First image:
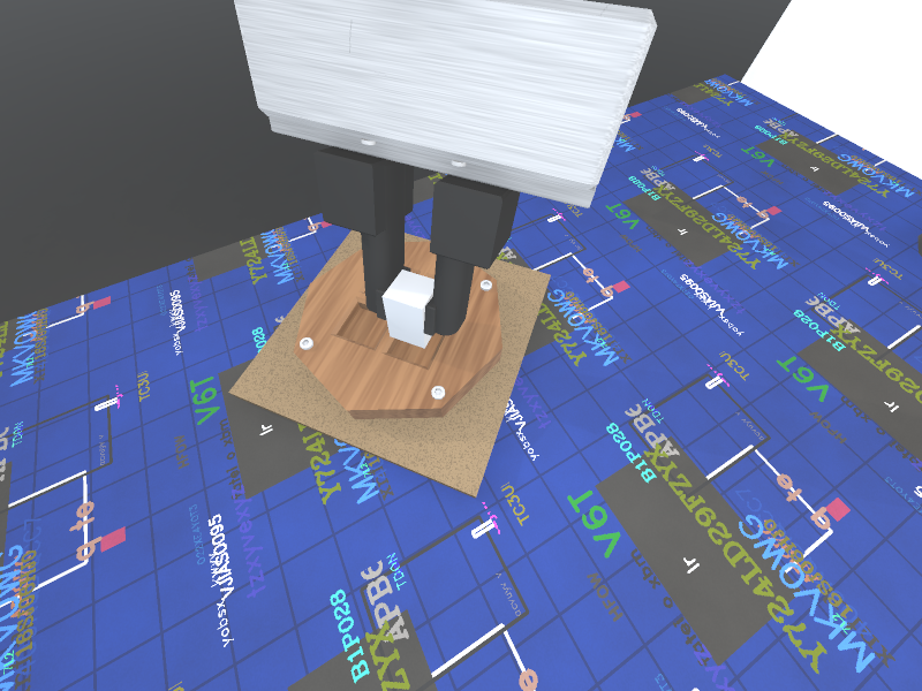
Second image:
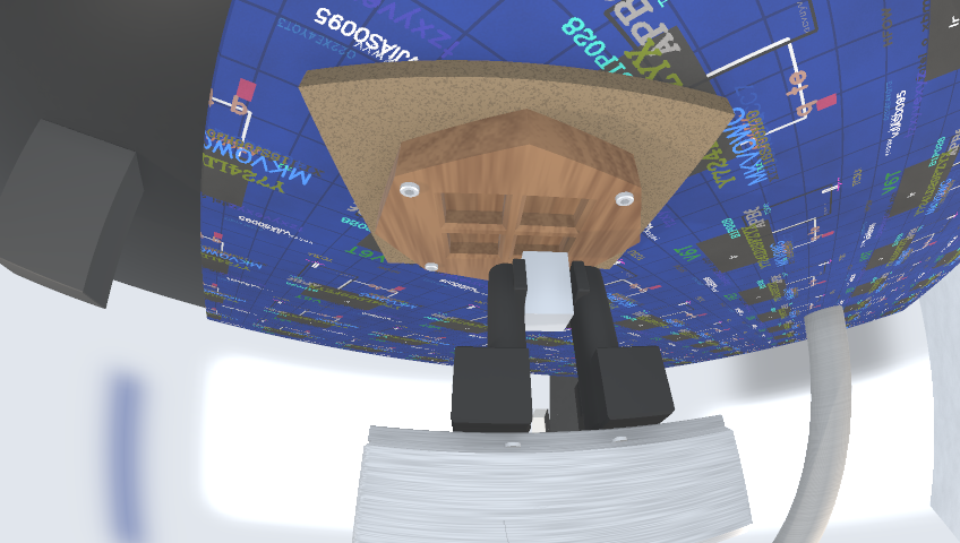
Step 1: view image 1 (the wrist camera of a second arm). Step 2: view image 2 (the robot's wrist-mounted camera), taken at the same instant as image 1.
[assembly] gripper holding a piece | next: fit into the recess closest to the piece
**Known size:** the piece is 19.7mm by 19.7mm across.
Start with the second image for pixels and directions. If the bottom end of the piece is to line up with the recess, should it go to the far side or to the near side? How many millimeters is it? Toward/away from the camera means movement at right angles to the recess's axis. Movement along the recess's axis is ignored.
2.3 mm to the far side
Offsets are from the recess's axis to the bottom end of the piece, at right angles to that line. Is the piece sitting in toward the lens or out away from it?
in
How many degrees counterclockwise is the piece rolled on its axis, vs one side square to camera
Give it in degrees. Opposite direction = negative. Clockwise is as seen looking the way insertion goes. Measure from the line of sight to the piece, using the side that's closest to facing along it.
-11.3
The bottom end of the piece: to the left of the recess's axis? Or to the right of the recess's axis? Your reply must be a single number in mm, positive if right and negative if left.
0.3
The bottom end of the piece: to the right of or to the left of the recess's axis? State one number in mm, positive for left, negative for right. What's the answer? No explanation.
-0.3
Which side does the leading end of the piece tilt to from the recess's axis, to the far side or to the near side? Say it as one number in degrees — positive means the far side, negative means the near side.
8.5
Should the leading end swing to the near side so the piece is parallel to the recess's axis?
Yes
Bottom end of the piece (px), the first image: (415, 328)
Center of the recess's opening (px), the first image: (415, 339)
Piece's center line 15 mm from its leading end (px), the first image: (413, 309)
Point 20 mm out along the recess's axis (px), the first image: (410, 320)
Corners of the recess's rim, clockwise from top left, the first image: (405, 316), (444, 329), (426, 365), (385, 351)
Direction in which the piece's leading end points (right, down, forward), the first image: [-0.05, 0.59, 0.80]
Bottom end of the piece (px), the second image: (541, 263)
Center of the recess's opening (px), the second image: (540, 249)
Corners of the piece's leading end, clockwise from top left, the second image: (523, 250), (567, 252), (558, 274), (518, 273)
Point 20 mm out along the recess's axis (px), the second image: (542, 289)
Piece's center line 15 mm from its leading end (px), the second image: (543, 292)
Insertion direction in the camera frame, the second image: [0.02, -0.93, 0.37]
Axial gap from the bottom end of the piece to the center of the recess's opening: 8.1 mm
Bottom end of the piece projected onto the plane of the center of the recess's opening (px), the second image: (541, 247)
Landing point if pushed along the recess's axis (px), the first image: (417, 336)
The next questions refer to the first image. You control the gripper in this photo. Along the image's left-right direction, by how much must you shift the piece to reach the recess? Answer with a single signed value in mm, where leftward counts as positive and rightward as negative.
+1.3 mm
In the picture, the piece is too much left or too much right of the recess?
Too much right
